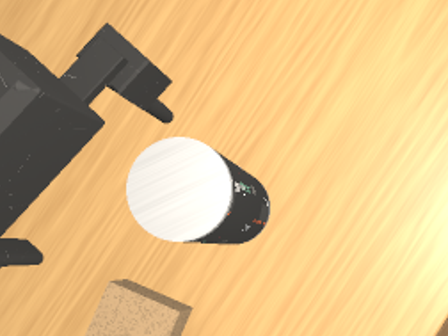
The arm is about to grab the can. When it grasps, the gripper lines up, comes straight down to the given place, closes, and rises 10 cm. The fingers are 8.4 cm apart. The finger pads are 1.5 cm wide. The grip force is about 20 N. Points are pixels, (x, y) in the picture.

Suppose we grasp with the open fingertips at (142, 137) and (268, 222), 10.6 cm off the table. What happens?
It's held firmly, and lifts cleanly.
